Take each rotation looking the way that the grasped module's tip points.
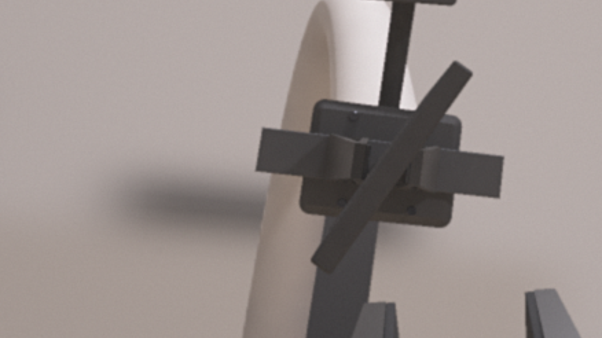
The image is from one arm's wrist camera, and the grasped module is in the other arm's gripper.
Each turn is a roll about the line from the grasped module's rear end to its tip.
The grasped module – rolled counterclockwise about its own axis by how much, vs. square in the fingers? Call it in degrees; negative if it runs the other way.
28.7
